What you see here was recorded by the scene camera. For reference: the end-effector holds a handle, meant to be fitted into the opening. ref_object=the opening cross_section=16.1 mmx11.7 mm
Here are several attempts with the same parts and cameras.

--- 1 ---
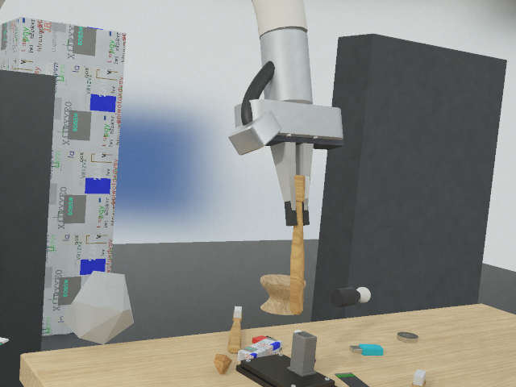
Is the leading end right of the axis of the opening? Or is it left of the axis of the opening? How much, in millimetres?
11 mm left
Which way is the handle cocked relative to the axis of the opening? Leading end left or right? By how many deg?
4° right

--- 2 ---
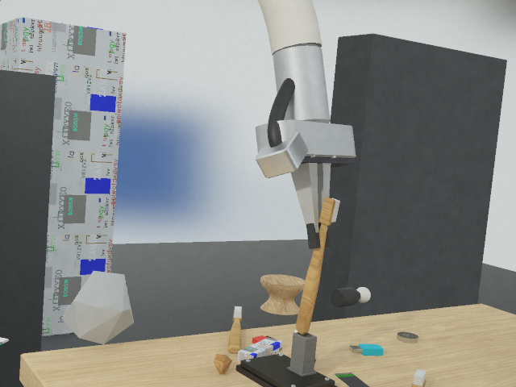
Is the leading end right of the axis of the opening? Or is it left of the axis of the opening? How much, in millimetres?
4 mm left
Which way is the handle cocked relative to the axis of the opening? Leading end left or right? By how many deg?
6° left

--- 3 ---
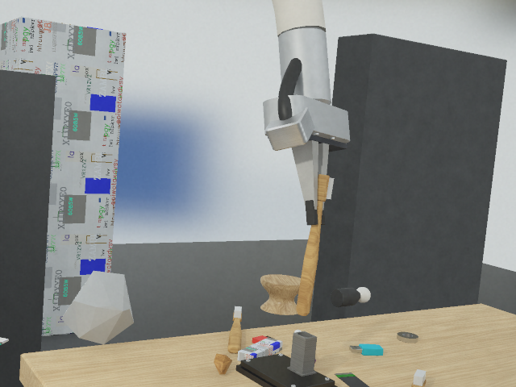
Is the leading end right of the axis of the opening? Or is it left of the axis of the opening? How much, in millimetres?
5 mm left
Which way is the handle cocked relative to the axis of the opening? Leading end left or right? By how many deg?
3° left

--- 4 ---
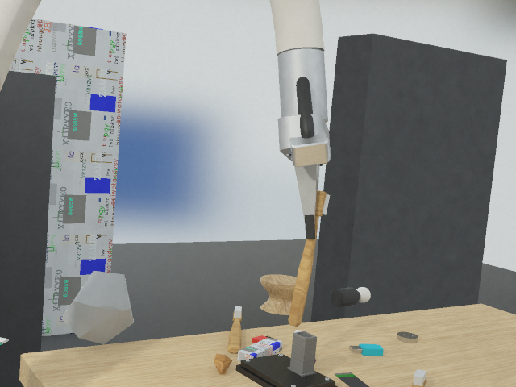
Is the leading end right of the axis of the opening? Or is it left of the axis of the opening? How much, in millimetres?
12 mm left
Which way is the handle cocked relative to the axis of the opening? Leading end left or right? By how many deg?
6° left

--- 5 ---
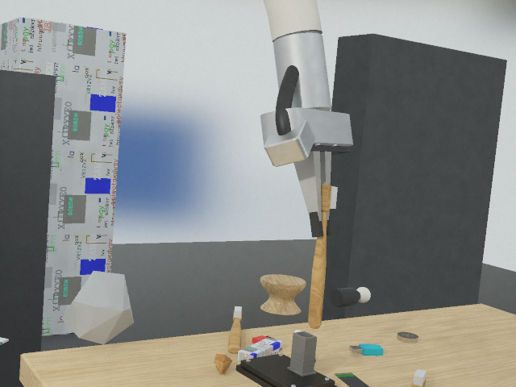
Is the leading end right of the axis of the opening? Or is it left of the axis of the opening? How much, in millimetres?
8 mm right
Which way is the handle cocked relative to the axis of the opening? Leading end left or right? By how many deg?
1° right

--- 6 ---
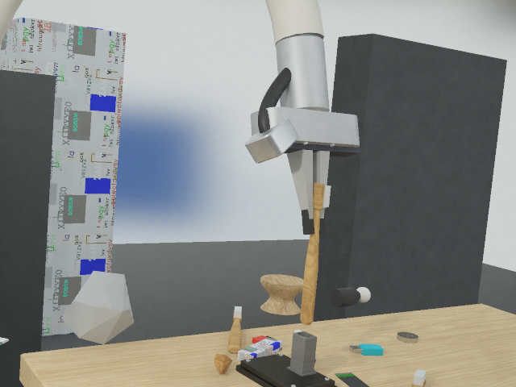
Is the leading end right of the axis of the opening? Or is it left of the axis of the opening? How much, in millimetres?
0 mm
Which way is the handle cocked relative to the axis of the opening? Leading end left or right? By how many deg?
0°

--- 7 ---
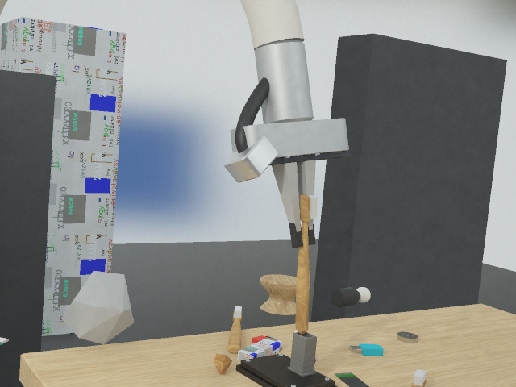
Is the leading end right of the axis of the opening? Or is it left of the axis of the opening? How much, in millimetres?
4 mm left
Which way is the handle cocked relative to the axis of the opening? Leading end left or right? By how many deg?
4° right

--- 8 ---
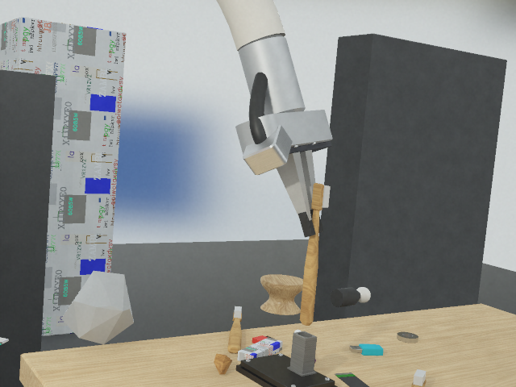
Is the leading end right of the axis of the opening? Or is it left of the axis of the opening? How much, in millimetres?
0 mm
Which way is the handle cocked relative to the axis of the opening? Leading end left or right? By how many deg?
0°
